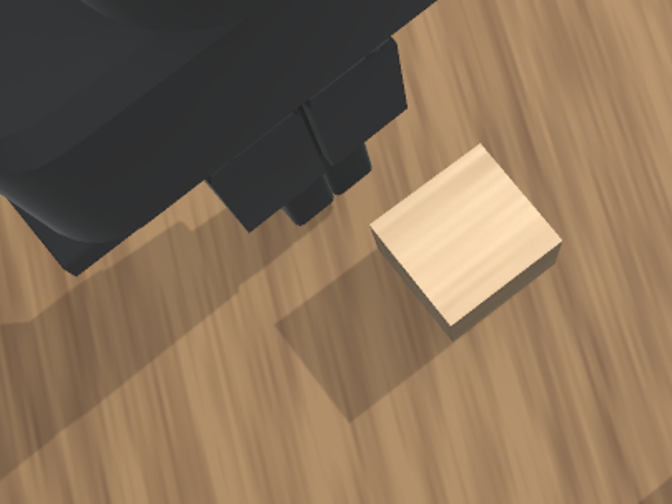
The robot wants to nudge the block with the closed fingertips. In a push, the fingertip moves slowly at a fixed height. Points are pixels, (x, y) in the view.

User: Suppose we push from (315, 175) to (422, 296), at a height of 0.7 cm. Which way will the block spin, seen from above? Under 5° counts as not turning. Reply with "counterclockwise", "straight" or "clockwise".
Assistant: counterclockwise
